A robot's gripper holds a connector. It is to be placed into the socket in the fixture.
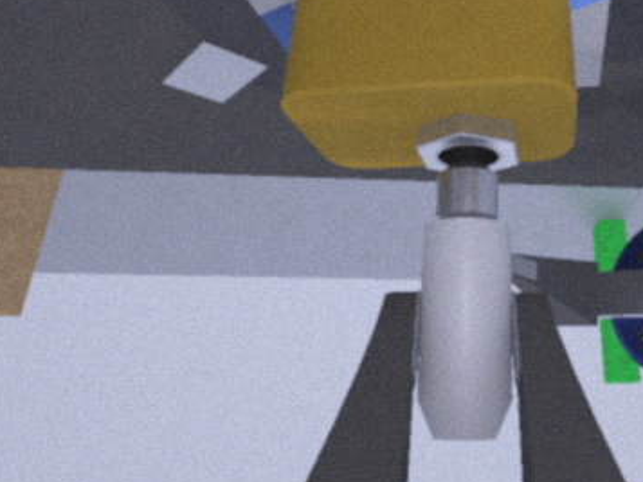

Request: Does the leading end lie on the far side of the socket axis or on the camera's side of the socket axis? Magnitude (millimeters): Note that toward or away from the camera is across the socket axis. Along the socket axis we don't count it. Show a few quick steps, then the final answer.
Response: Leading end at [467, 168], socket at [468, 157]
Gap along the axis ≈ 3.2 mm
Pushed straight in, it lands at [467, 155]
Its miss has a component of 1.2 px towards the camera
Scale that way ≈ 1.65 px/mm
Offset = 1.2 / 1.65 = 0.7 mm
Final answer: 0.7 mm to the camera's side
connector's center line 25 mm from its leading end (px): [466, 278]
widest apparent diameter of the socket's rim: 62 px
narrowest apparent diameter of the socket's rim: 24 px
